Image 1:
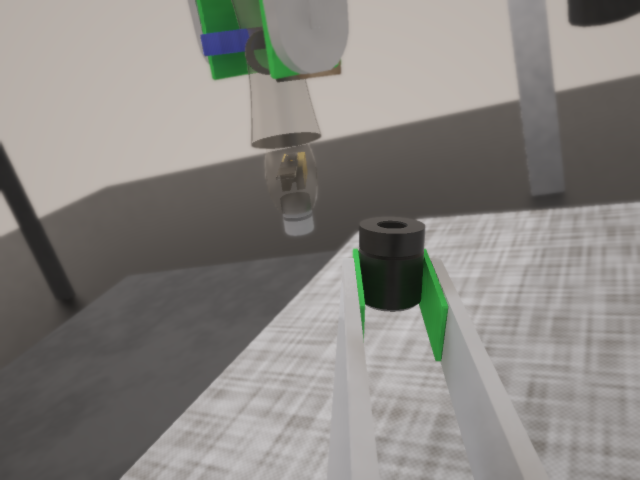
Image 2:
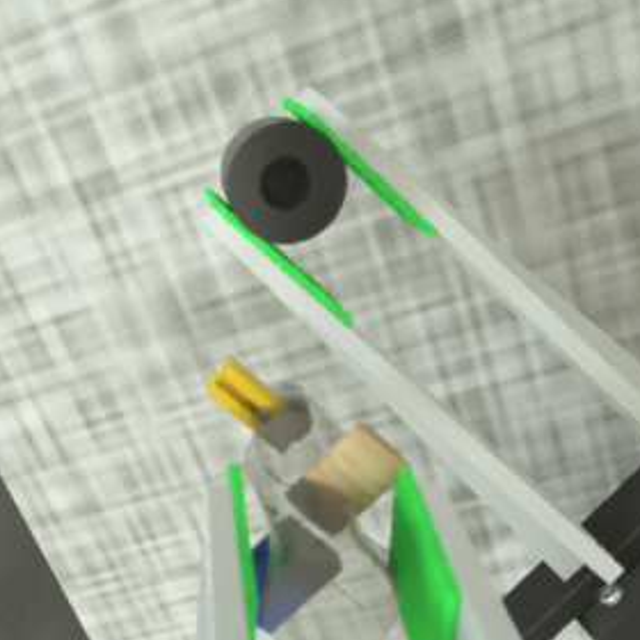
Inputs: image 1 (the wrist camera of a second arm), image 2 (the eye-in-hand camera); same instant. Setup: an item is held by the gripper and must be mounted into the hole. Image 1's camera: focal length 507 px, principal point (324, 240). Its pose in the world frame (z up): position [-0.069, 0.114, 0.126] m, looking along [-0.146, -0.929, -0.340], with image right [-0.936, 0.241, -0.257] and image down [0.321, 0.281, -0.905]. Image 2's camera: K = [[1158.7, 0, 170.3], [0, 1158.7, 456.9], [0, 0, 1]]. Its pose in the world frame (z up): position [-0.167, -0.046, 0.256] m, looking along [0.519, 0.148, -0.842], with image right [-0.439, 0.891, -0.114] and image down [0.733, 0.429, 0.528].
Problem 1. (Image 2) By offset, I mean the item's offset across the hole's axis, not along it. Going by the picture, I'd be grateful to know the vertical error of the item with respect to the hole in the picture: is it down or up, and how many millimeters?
Down, 34.6 mm
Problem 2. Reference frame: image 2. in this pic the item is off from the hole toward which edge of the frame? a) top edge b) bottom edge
b
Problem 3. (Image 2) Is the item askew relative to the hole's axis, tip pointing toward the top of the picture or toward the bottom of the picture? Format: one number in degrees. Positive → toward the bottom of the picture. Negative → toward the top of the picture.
-9
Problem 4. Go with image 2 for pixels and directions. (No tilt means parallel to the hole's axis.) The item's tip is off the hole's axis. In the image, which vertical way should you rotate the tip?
Down
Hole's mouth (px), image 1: (392, 224)
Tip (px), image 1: (299, 230)
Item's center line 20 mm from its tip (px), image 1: (288, 151)
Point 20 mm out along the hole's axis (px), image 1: (394, 156)
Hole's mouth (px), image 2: (287, 183)
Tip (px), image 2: (284, 400)
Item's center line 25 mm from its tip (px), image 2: (300, 470)
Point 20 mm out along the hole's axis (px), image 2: (301, 196)
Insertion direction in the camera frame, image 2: [-0.01, -0.31, 0.95]
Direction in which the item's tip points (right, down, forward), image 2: [0.00, -0.46, 0.89]
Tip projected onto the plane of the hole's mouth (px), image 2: (282, 392)
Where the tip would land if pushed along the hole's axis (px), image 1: (300, 248)
